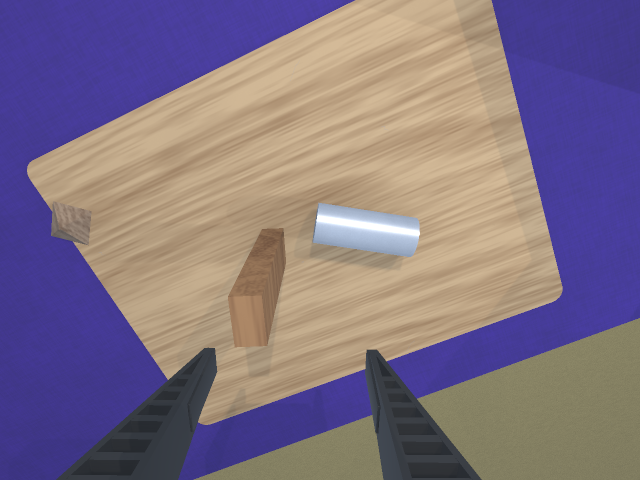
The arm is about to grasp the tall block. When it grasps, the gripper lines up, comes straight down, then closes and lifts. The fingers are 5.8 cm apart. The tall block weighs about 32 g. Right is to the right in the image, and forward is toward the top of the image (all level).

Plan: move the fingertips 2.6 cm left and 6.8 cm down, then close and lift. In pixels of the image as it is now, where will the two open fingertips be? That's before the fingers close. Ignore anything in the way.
(202, 284) and (305, 285)

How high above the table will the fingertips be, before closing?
8.4 cm

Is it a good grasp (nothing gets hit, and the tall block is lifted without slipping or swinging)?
Yes

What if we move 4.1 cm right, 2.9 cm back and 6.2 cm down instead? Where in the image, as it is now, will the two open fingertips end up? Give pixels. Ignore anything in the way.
(320, 333) and (421, 334)

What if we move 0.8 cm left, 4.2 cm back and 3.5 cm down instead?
(227, 386) and (339, 387)

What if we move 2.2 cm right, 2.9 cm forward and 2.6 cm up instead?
(259, 334) and (455, 336)

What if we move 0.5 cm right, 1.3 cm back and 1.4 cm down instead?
(239, 364) and (372, 365)

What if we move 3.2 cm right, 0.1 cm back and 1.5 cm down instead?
(300, 341) and (436, 342)

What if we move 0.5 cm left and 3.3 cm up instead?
(170, 427) and (360, 428)

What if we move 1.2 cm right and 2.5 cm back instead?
(250, 411) and (391, 412)

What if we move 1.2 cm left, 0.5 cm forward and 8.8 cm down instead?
(234, 262) and (329, 263)
